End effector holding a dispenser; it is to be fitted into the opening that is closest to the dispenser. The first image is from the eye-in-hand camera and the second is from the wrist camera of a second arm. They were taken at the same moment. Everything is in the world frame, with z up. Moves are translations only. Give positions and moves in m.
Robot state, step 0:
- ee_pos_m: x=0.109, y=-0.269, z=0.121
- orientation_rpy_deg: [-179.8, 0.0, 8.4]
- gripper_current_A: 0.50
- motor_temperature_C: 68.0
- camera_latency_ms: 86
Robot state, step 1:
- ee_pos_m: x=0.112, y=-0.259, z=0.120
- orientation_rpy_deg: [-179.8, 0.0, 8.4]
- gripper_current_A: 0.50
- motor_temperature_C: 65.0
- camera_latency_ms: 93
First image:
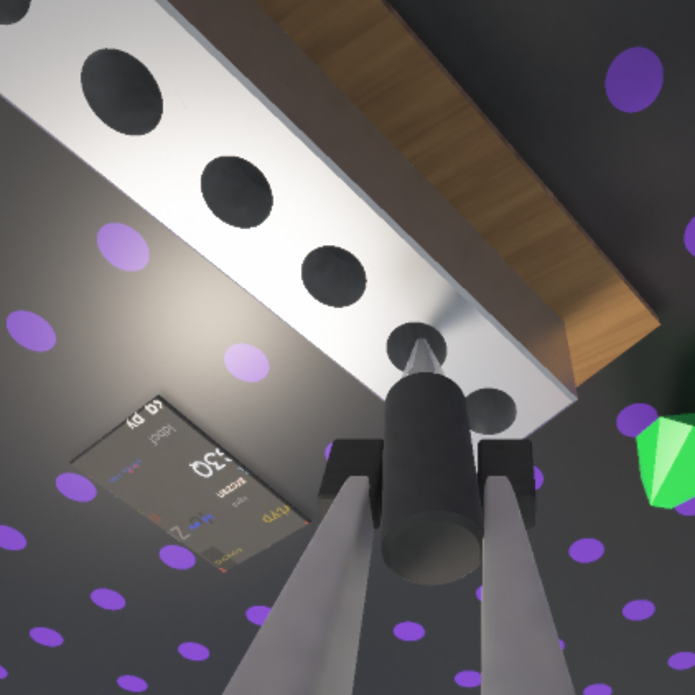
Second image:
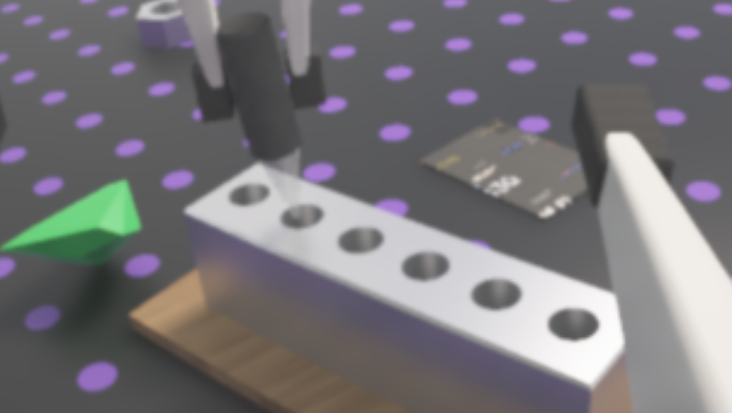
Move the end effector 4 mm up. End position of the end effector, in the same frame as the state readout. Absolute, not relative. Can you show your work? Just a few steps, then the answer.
Now at x=0.112, y=-0.259, z=0.120
Move by x=0.000, y=0.000, z=0.004
x: 0.112 + 0.000 = 0.112
y: -0.259 + 0.000 = -0.259
z: 0.120 + 0.004 = 0.124
Answer: x=0.112, y=-0.259, z=0.124
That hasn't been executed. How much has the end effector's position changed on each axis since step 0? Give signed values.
x=0.003, y=0.010, z=-0.001
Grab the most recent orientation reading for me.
[-179.8, 0.0, 8.4]
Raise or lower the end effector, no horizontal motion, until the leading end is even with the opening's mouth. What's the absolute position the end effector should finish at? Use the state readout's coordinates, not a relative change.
x=0.112, y=-0.259, z=0.118
